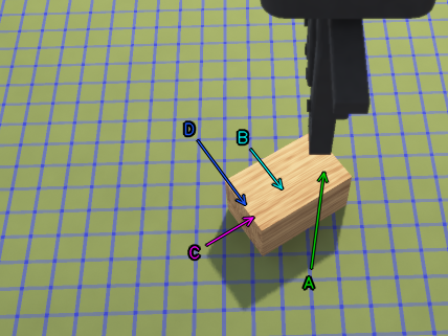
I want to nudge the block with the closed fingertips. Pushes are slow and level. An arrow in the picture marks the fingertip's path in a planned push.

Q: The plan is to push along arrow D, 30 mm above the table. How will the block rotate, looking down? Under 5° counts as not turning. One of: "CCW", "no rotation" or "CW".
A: CCW
